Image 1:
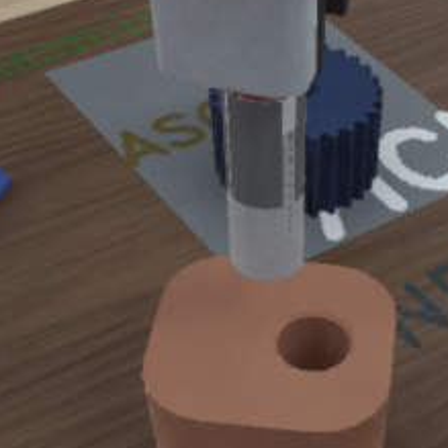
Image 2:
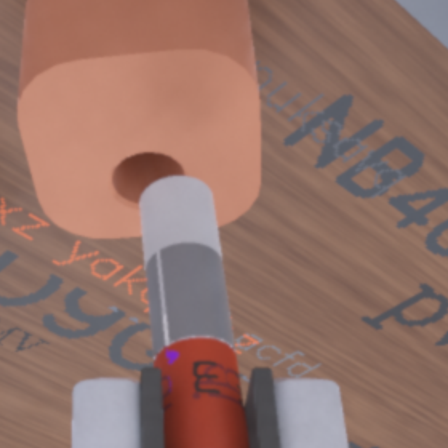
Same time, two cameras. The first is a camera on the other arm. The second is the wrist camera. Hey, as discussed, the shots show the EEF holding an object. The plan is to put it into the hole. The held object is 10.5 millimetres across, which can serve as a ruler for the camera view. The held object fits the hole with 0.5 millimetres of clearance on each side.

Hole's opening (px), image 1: [313, 340]
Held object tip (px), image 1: [267, 259]
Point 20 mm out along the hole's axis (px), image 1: [314, 238]
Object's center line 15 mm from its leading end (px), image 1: [265, 170]
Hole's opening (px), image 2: [148, 182]
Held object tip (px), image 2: [175, 200]
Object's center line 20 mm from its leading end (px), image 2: [189, 311]
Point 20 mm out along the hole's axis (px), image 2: [151, 282]
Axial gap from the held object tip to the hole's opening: 11.4 mm
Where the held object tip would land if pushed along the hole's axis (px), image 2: [173, 144]
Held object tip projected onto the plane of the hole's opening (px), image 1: [269, 315]
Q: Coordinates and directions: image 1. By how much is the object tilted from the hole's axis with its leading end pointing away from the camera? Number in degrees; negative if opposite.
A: -2.8
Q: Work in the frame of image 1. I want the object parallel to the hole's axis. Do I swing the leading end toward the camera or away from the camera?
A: Away
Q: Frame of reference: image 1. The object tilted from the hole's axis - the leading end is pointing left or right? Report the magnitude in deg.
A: Left, 0.7°
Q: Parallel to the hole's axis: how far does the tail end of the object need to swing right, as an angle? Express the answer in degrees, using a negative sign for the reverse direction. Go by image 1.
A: -0.7
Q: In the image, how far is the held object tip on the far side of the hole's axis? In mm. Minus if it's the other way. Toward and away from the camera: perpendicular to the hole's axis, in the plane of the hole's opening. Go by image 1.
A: 5.4
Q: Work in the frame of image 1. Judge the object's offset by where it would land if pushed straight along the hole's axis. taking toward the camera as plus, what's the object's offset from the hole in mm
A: -5.4 mm
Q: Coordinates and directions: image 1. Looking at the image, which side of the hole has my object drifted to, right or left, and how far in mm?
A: Left, 6.8 mm
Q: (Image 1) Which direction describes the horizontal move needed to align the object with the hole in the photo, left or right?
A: Right
